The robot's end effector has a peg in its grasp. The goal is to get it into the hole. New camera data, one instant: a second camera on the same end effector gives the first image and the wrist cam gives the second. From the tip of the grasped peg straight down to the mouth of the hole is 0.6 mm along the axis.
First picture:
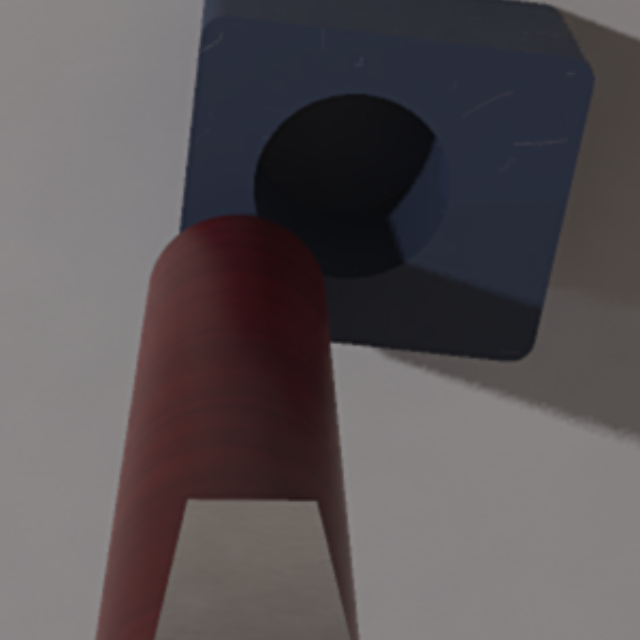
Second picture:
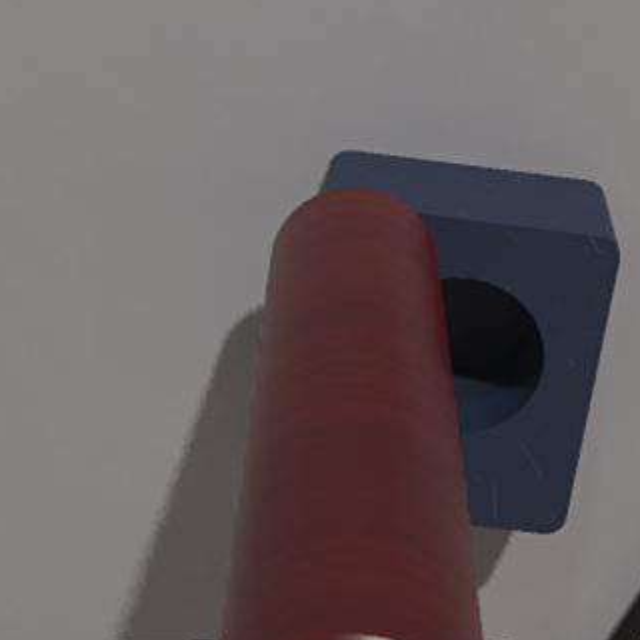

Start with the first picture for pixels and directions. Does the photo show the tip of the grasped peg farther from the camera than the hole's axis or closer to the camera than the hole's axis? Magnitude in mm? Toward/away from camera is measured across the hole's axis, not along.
Farther, 11 mm
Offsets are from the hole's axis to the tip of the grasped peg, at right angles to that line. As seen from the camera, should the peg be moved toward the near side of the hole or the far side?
near
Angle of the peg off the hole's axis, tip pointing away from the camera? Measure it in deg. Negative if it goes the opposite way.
+3
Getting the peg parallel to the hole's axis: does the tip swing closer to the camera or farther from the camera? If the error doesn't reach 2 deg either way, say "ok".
Closer
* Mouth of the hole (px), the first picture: (351, 188)
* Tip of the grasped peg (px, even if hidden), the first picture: (236, 295)
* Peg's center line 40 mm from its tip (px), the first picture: (231, 481)
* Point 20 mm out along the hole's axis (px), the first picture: (362, 271)
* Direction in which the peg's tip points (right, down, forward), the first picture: [0.00, -0.45, 0.89]
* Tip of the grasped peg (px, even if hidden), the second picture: (353, 263)
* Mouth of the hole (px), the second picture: (456, 358)
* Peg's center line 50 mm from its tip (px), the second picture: (352, 492)
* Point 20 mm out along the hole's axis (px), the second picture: (457, 441)
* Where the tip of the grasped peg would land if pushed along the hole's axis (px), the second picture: (354, 261)
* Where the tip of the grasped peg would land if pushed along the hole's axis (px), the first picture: (236, 293)
